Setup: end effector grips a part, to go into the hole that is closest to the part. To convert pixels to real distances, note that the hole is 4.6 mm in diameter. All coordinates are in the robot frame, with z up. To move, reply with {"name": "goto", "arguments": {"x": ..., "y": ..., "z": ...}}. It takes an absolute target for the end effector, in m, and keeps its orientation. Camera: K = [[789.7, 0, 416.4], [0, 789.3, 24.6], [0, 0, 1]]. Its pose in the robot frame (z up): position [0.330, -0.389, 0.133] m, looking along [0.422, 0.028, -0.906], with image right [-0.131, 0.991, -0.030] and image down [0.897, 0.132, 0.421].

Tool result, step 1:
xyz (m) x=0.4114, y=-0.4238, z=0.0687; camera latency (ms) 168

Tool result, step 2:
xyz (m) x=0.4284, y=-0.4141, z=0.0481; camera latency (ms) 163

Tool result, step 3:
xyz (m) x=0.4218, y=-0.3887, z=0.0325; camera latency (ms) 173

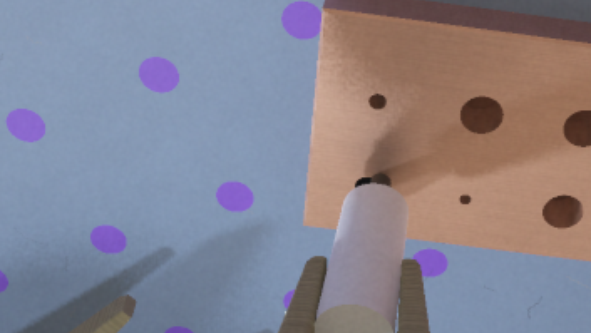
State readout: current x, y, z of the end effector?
x=0.4218, y=-0.3887, z=0.0325

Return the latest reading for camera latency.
173 ms

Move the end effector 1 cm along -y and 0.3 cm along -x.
{"name": "goto", "arguments": {"x": 0.4188, "y": -0.3987, "z": 0.0325}}

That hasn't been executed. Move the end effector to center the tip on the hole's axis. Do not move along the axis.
{"name": "goto", "arguments": {"x": 0.4236, "y": -0.3912, "z": 0.0325}}

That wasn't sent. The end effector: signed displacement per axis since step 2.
x=-0.0066, y=0.0254, z=-0.0156
